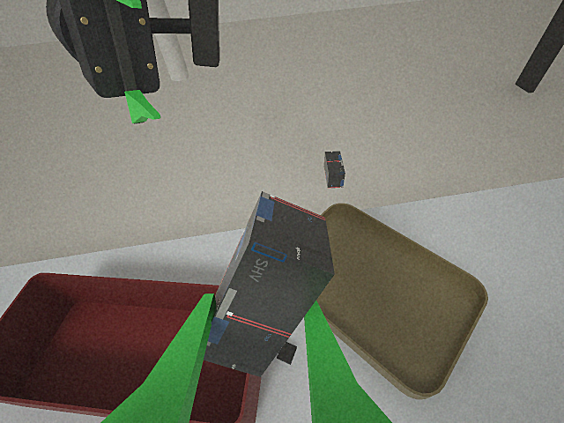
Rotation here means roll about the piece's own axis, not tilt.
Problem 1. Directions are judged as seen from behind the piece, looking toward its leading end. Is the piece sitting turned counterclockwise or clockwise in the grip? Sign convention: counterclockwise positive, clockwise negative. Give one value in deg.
-24

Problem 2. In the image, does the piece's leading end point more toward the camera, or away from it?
Away
